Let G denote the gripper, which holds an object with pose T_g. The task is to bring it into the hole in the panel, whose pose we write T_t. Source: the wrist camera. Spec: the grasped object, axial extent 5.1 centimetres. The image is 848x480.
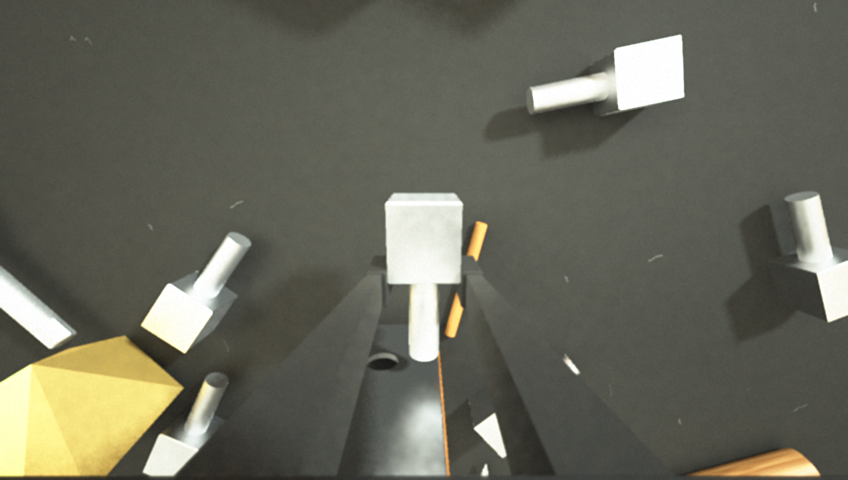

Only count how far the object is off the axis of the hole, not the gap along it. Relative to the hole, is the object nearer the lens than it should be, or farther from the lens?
Nearer
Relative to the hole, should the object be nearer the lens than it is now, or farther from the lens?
Farther
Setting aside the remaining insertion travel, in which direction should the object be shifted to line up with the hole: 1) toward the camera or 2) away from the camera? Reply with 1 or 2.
2
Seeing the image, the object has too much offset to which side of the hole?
The right
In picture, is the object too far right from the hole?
Yes
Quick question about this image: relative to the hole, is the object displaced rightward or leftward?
It's displaced rightward.
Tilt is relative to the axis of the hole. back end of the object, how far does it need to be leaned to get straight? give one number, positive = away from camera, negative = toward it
+2.4°
